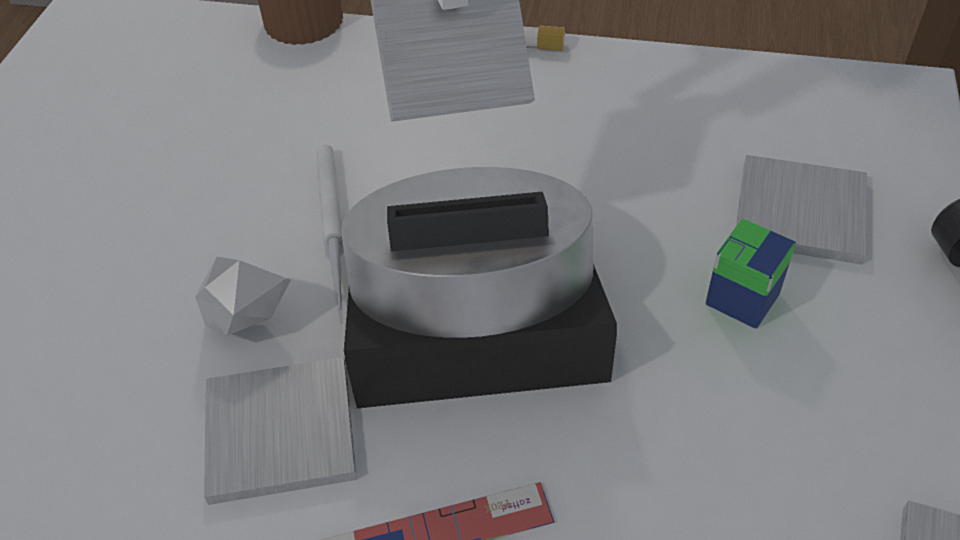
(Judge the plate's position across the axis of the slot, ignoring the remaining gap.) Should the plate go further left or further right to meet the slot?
left

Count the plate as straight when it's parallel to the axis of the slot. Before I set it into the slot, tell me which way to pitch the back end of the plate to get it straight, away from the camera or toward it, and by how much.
Toward the camera by 27°

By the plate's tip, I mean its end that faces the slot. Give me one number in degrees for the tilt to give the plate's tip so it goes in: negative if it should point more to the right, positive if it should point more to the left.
+5°

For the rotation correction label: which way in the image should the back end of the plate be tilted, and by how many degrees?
Right, 5°

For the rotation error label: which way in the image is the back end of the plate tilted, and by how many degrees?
Left, 5°
